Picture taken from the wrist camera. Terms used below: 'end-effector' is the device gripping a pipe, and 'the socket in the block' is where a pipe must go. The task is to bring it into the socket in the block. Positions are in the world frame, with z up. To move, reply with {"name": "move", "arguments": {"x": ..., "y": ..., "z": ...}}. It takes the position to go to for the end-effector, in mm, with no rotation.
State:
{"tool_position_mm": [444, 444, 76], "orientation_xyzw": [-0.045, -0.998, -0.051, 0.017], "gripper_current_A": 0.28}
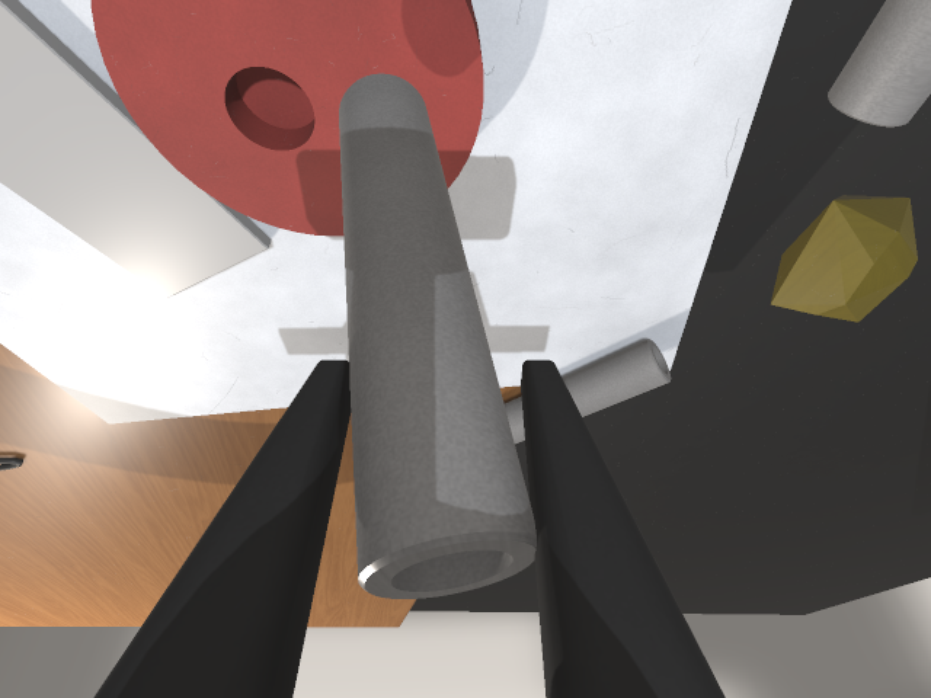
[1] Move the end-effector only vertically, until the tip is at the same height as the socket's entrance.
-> {"name": "move", "arguments": {"x": 444, "y": 444, "z": 62}}
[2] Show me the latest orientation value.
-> [-0.045, -0.998, -0.051, 0.017]
